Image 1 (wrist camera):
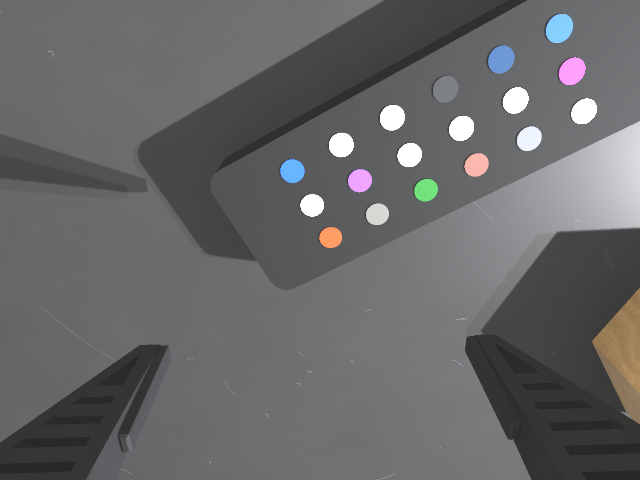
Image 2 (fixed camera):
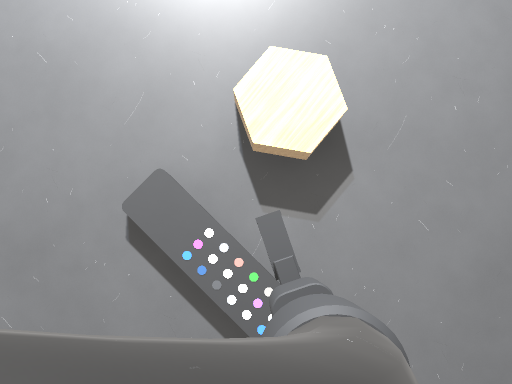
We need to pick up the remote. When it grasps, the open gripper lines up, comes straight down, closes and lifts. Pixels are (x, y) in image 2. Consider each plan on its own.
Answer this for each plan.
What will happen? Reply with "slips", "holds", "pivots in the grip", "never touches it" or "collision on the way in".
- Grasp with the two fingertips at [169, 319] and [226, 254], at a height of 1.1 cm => collision on the way in
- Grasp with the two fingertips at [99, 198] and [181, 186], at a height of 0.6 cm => collision on the way in
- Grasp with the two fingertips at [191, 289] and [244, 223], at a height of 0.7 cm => holds
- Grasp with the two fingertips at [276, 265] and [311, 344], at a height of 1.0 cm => slips
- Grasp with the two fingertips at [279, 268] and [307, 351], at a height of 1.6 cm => slips
